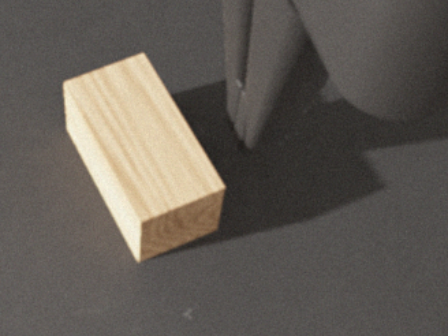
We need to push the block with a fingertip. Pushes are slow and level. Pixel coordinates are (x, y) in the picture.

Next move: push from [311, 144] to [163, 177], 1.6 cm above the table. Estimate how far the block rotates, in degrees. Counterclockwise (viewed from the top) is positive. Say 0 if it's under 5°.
-24
